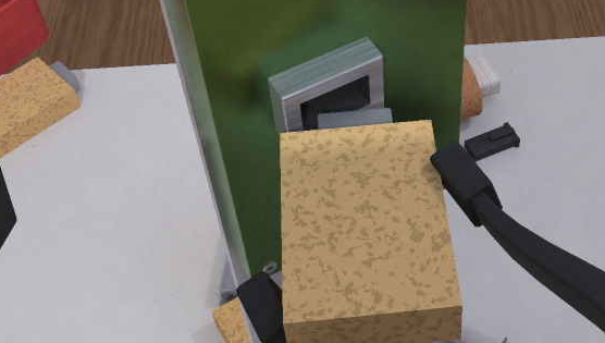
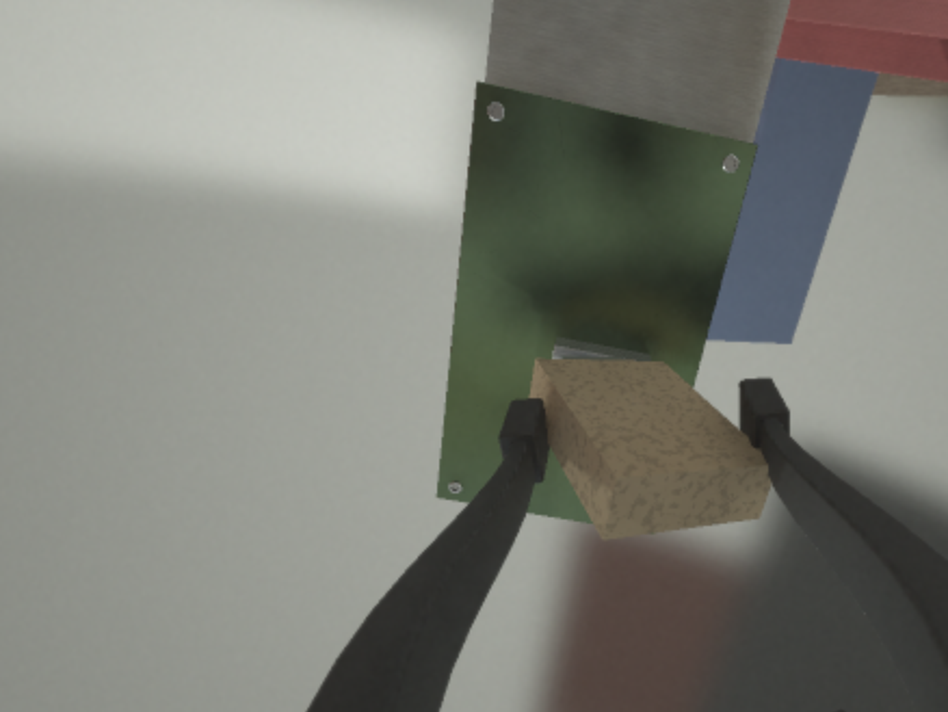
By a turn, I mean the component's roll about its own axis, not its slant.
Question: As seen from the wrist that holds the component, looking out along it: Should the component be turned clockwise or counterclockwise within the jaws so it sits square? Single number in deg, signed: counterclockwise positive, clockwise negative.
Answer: 18

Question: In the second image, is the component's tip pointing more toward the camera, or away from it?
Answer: away

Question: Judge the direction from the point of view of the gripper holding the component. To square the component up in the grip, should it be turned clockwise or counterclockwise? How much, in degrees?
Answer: 18° counterclockwise

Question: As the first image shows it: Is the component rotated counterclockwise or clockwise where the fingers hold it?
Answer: clockwise
